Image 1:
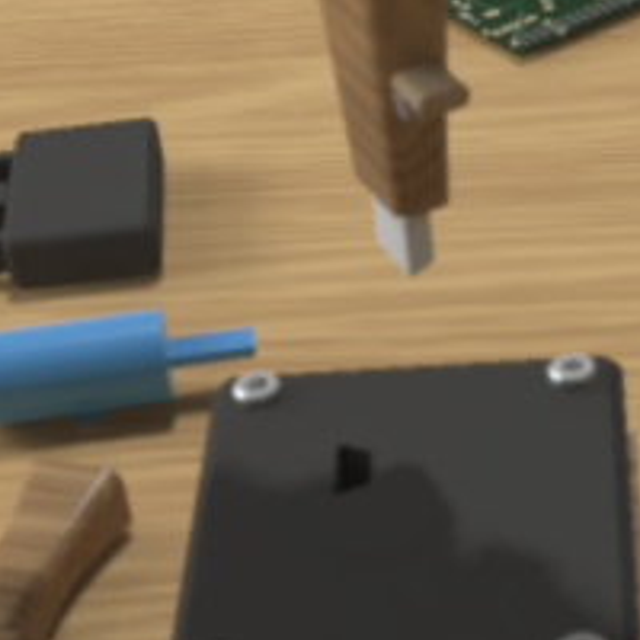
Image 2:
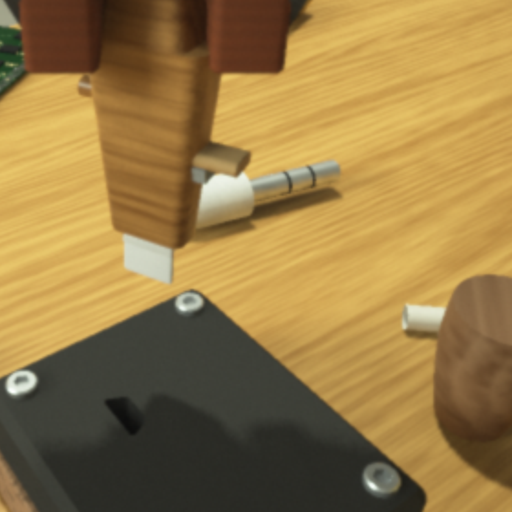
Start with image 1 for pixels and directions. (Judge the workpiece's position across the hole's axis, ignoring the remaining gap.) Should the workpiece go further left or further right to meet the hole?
left

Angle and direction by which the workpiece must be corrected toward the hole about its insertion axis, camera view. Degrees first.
26.5° clockwise

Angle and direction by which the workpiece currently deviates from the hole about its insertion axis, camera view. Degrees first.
26.5° counterclockwise

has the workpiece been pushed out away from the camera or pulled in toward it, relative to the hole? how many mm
pushed out away from the camera, 3.4 mm
